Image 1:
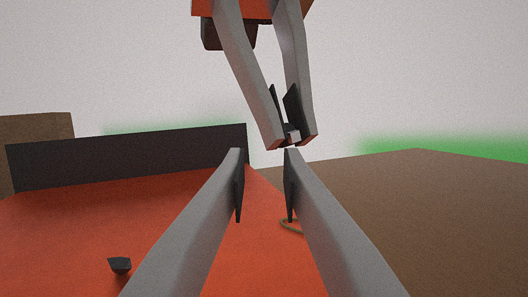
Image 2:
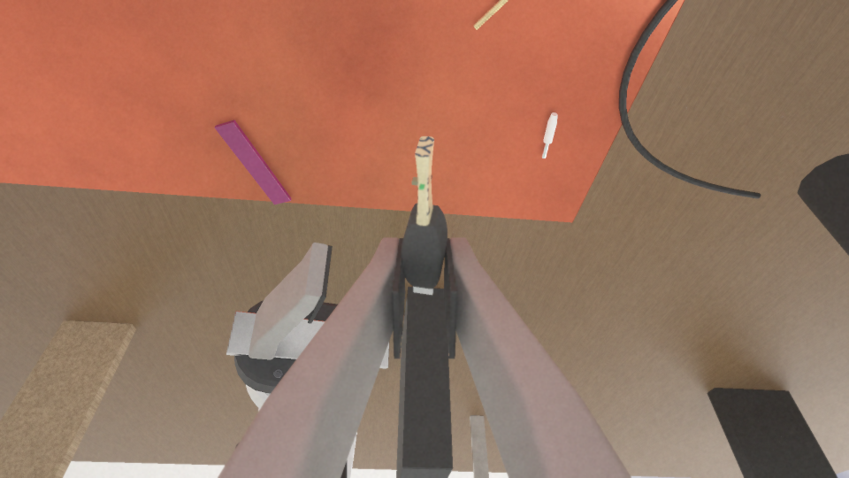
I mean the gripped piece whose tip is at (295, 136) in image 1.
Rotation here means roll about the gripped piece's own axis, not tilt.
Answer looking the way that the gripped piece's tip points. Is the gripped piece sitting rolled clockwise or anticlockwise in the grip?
clockwise
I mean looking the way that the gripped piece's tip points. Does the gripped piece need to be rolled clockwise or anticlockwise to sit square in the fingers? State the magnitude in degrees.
anticlockwise, 10°
